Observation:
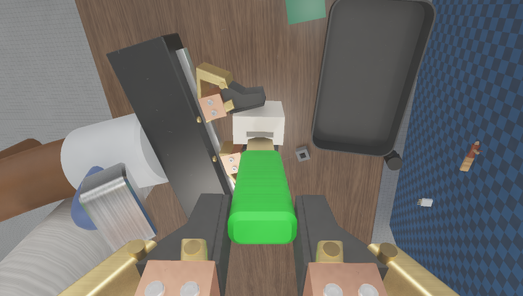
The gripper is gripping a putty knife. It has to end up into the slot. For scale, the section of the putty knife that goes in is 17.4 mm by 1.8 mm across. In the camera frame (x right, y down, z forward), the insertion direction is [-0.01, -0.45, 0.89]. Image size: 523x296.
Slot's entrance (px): (260, 135)
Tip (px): (260, 137)
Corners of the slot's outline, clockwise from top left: (246, 132), (273, 132), (273, 137), (246, 137)
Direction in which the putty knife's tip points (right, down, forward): [-0.01, -0.29, 0.96]
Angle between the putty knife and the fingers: 18°
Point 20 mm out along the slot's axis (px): (260, 147)
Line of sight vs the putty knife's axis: 14°
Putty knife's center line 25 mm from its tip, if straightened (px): (260, 153)
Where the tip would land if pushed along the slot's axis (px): (260, 137)
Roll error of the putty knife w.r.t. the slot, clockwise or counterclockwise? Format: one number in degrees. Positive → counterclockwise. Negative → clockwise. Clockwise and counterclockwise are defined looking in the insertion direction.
1
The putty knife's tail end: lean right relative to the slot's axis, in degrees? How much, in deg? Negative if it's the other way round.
0
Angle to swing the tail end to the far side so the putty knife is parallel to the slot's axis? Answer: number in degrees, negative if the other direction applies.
10
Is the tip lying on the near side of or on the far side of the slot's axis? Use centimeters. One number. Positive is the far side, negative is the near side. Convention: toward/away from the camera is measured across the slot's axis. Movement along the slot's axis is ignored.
0.22
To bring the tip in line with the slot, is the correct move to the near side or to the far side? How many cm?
0.22 cm to the near side
